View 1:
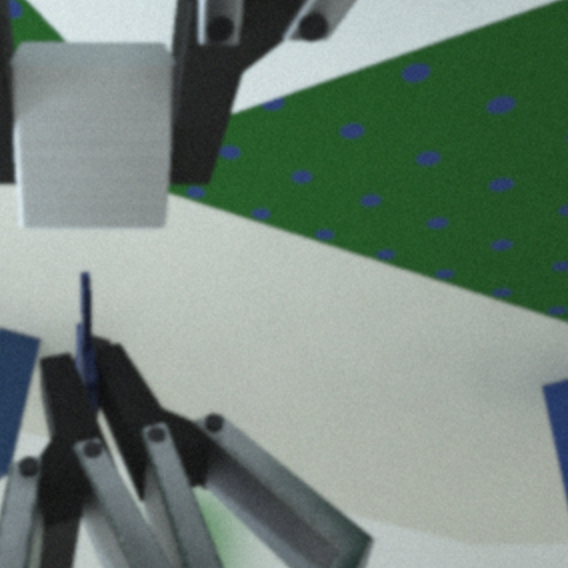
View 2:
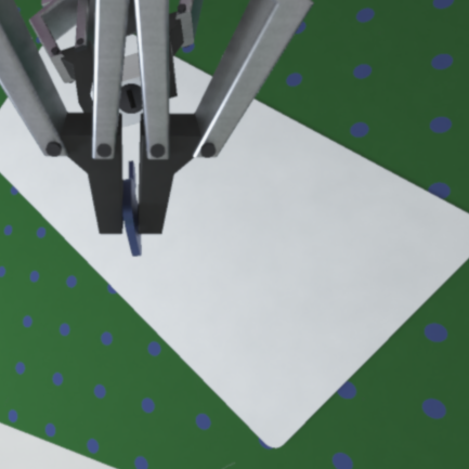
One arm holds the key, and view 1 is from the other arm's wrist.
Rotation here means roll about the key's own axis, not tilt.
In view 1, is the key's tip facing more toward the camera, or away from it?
toward
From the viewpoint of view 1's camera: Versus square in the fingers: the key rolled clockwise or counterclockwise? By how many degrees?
clockwise, 10 deg
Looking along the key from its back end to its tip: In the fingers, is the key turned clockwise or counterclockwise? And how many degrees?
counterclockwise, 10 deg
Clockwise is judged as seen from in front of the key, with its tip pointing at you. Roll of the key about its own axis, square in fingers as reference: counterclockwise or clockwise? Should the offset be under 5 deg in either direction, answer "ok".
clockwise
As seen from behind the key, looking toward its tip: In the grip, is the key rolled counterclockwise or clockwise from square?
counterclockwise
